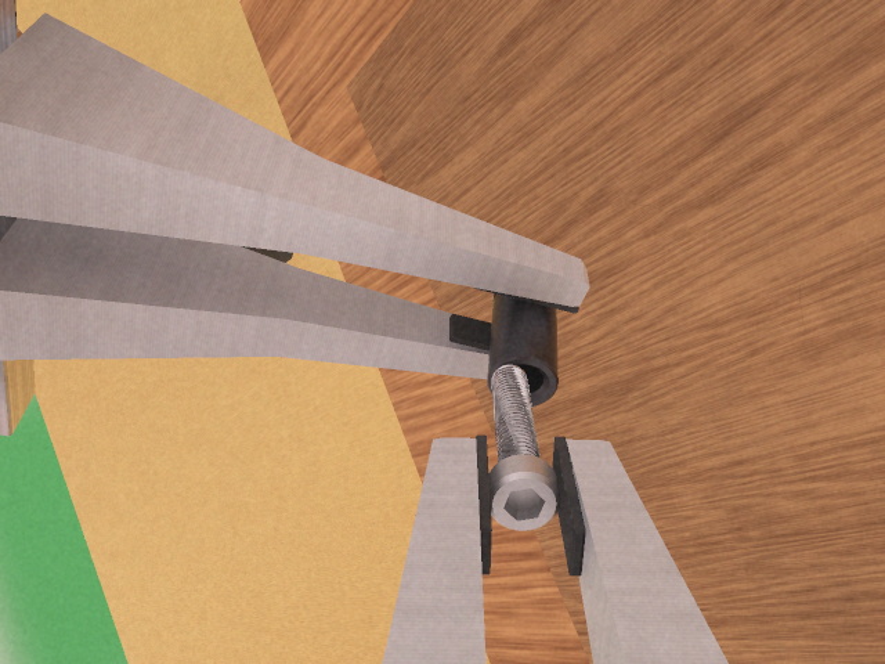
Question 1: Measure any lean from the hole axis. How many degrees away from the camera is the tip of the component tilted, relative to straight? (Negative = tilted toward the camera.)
15°
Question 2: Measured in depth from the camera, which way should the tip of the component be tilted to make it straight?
Toward the camera
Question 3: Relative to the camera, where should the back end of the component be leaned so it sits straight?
Away from the camera
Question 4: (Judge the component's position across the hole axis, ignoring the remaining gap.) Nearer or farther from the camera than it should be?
nearer
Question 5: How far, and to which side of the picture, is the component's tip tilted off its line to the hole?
5° to the left
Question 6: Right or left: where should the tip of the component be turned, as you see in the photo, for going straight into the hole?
right
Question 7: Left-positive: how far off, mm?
2.2 mm
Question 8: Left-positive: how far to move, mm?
-2.2 mm
